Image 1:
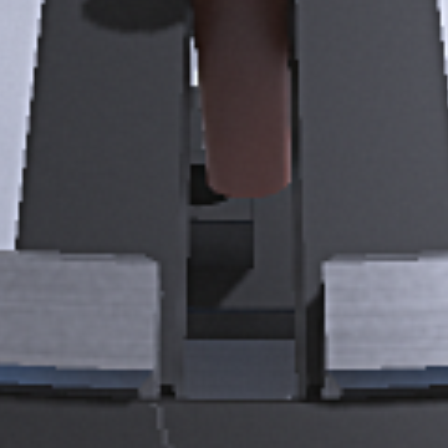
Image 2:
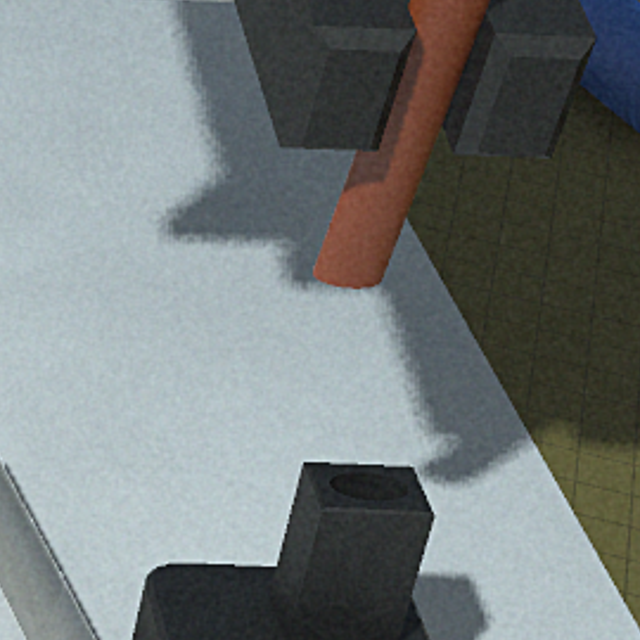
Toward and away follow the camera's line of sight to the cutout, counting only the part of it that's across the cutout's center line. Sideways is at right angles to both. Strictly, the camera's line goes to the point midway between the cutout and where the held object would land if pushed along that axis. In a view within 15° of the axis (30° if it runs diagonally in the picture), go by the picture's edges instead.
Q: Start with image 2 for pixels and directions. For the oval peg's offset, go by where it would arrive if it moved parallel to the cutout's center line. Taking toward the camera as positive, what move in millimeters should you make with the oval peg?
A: 5.4 mm

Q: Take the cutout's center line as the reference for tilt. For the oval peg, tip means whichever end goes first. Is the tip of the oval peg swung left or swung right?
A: It's swung left.

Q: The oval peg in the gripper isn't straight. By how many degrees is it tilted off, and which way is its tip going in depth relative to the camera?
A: 9°, tip away from the camera

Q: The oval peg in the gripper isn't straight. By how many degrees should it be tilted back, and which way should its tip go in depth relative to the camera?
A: 9°, tip toward the camera

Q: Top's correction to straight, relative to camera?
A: 9° away from the camera.

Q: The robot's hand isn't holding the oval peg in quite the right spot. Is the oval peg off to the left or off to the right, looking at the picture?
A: It's off to the left.

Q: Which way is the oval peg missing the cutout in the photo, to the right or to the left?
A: It's missing it to the left.
